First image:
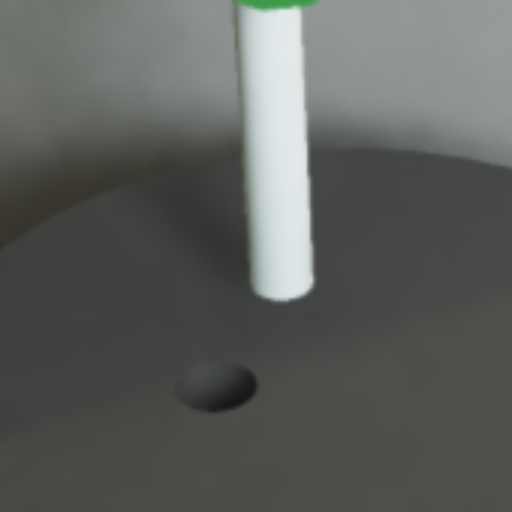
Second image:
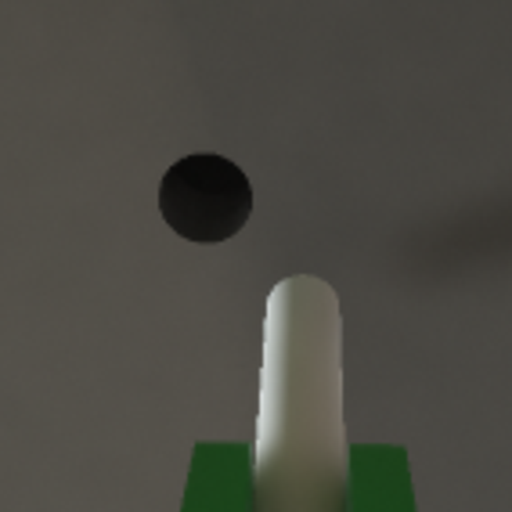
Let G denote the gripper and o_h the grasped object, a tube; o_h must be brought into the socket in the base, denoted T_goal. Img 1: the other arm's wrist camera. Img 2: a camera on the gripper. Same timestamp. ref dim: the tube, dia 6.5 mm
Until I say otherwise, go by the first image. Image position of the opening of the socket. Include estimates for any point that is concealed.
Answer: [215, 386]

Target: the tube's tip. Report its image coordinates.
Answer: [281, 281]

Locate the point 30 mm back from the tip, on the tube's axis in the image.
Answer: [268, 31]

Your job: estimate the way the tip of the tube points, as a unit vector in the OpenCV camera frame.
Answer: [-0.05, 0.76, 0.65]

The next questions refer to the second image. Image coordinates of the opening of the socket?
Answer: [205, 198]

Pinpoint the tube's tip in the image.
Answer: [303, 309]

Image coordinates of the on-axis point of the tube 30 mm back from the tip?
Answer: [300, 452]

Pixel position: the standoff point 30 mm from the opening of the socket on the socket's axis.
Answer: [182, 314]

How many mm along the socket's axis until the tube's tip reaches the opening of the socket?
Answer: 6.1 mm

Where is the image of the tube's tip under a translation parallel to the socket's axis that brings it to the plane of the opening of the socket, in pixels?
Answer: [303, 286]

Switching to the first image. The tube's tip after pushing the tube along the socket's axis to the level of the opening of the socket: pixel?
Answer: [284, 328]

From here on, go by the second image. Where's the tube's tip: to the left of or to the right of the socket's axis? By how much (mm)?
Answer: right, 9.7 mm

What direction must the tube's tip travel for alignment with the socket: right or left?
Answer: left

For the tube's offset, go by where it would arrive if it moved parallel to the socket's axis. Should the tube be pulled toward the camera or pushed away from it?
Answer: pulled

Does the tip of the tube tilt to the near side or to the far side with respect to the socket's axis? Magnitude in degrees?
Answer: 0°

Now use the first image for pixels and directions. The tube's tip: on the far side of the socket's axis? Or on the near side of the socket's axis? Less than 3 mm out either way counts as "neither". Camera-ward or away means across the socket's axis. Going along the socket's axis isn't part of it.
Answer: far side

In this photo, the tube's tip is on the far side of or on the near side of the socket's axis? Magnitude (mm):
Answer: far side, 9.6 mm
